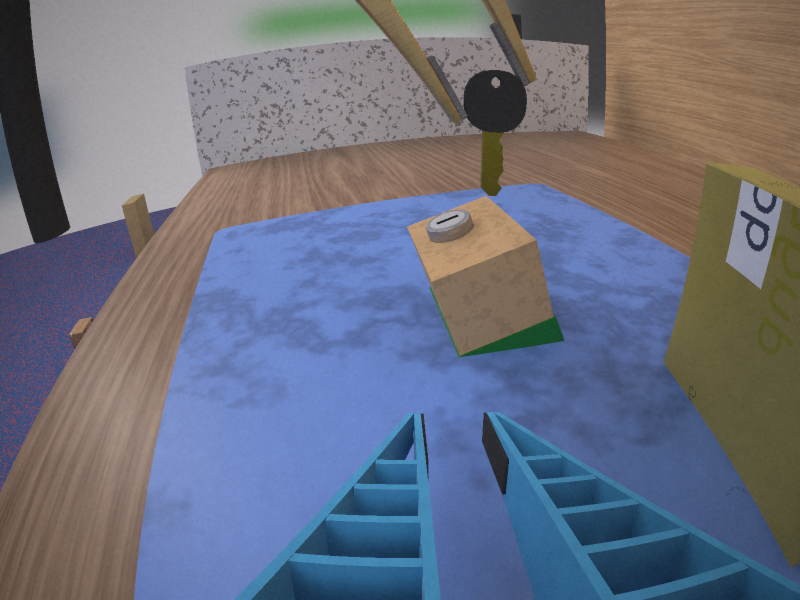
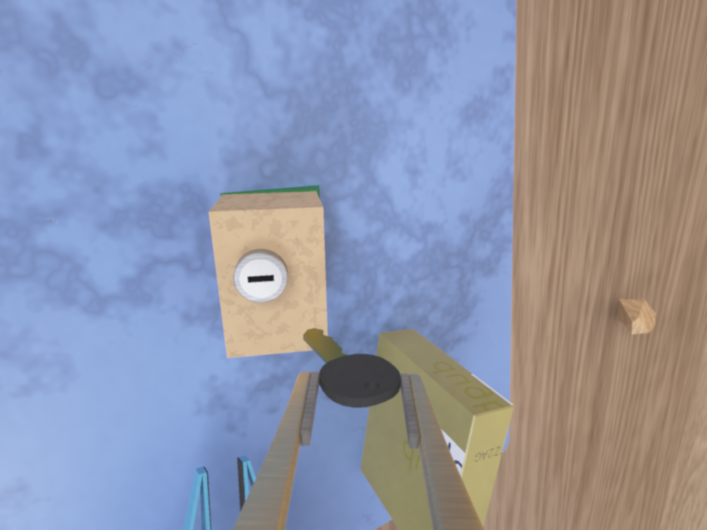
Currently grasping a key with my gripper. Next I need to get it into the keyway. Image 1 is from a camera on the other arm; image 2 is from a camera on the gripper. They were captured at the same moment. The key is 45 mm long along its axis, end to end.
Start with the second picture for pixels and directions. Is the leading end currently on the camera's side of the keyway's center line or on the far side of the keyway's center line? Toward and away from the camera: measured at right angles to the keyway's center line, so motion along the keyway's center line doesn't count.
Far side
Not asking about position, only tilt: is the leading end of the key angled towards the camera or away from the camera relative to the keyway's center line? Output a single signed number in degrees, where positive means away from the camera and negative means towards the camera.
2.6
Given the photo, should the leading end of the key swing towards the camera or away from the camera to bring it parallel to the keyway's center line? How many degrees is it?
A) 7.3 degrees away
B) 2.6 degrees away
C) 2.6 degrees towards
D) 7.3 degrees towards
C
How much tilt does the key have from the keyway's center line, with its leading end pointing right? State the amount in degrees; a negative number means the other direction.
-20.2
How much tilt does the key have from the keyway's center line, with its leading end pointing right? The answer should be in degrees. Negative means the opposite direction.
-20.2
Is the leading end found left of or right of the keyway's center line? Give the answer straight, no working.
Right
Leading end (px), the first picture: (491, 195)
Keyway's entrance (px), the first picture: (447, 219)
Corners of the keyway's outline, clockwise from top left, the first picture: (436, 222), (457, 214), (458, 216), (437, 224)
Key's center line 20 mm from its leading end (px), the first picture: (494, 140)
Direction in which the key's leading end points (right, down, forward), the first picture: [0.01, 0.88, 0.47]
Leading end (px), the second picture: (310, 330)
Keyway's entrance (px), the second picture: (260, 278)
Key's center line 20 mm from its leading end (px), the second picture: (337, 356)
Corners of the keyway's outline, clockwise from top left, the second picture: (247, 276), (273, 274), (274, 281), (247, 282)
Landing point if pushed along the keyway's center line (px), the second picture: (309, 318)
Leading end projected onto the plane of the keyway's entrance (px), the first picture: (498, 218)
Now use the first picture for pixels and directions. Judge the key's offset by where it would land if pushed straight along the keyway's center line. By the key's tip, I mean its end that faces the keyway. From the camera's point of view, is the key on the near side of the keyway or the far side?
The near side.
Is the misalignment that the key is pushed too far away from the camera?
No
